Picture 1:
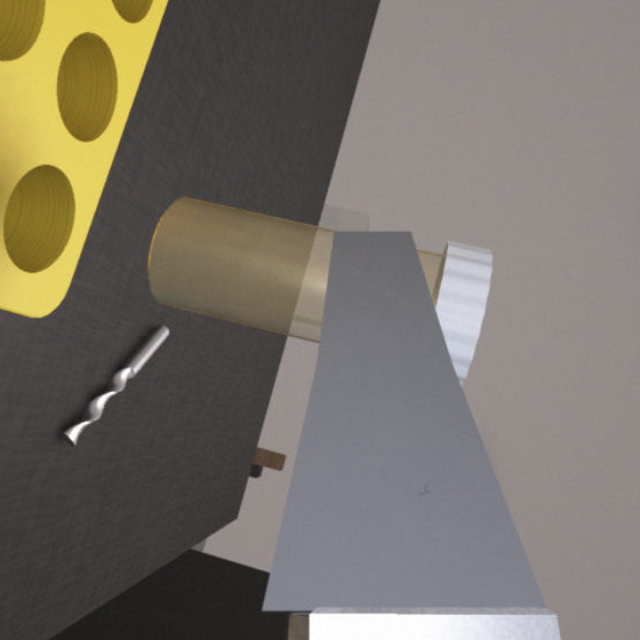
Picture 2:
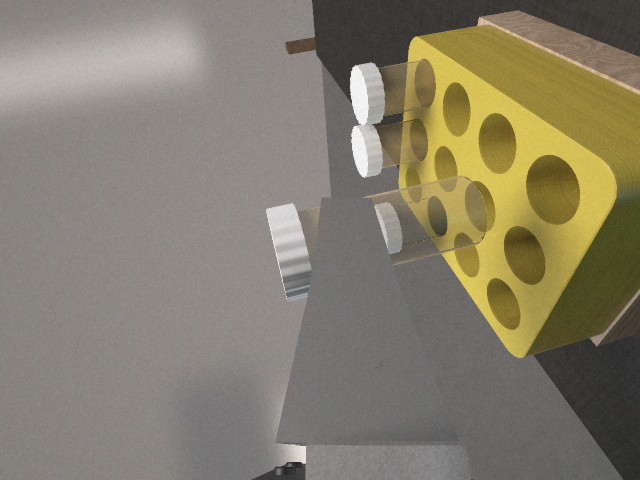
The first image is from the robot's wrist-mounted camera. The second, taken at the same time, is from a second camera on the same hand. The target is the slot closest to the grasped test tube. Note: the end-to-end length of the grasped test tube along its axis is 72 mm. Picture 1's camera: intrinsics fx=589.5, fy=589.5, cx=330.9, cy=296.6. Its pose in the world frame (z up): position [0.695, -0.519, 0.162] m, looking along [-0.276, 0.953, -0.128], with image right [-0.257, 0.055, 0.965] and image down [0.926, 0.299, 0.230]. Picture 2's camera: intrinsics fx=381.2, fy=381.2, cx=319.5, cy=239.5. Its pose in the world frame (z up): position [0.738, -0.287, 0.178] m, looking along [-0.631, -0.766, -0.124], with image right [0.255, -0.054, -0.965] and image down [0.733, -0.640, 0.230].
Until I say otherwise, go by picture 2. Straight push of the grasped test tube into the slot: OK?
Yes. It's lined up and straight, so guide it straight in.
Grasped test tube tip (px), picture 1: (171, 250)
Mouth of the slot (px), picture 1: (42, 219)
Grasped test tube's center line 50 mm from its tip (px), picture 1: (377, 298)
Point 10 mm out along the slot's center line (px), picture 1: (79, 228)
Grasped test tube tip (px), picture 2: (468, 210)
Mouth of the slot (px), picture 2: (550, 190)
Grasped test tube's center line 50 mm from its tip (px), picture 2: (337, 240)
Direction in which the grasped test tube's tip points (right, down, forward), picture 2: [0.97, -0.23, 0.12]
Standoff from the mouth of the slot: 34 mm
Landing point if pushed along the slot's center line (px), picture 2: (550, 190)
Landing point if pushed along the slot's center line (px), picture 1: (42, 219)
